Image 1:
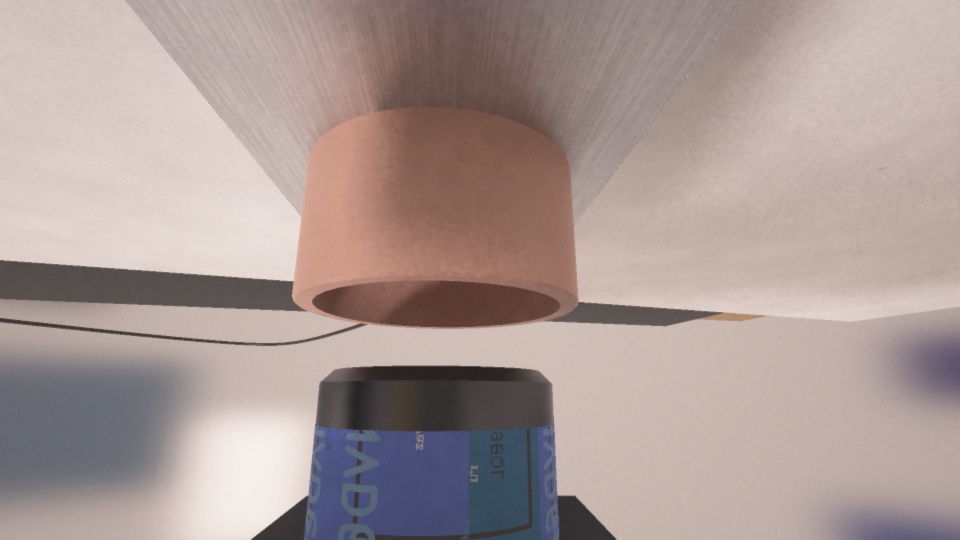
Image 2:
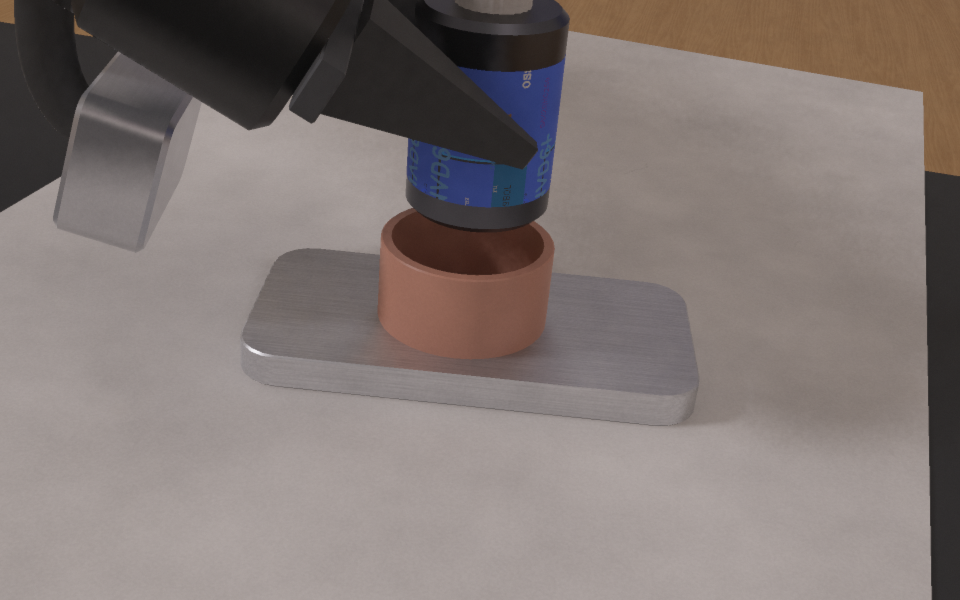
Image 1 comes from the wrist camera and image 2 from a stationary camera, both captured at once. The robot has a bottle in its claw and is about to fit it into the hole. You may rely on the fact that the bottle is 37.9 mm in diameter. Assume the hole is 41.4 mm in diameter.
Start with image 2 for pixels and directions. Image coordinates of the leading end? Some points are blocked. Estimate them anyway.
[476, 204]

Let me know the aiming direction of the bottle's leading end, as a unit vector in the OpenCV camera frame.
[-0.08, 0.87, 0.49]

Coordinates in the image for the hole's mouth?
[468, 238]

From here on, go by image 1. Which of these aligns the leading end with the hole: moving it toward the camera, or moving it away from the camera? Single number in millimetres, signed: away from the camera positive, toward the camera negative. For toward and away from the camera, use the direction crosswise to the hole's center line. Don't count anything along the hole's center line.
-1.4

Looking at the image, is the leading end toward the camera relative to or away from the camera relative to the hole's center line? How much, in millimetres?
Away, 1.4 mm

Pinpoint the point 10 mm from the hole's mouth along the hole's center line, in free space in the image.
[437, 369]

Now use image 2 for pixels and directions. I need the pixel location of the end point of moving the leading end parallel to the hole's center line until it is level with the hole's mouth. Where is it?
[473, 238]

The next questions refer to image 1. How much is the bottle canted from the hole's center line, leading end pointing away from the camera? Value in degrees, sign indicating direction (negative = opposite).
0

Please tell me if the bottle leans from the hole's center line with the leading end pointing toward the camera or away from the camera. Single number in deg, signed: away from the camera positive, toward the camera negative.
0

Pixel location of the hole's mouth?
[439, 309]

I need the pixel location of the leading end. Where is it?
[438, 371]

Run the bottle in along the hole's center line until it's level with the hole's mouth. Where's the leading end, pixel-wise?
[440, 311]

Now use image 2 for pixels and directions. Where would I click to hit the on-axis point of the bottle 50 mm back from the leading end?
[492, 19]

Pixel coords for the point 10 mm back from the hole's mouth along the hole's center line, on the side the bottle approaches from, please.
[471, 205]

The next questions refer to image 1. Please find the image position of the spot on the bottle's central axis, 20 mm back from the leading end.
[435, 502]
